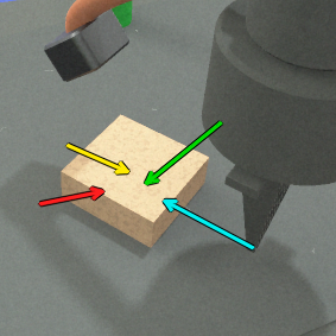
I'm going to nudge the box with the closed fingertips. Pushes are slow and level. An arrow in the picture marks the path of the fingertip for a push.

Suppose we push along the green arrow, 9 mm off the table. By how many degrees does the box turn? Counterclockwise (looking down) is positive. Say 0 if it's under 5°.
-10
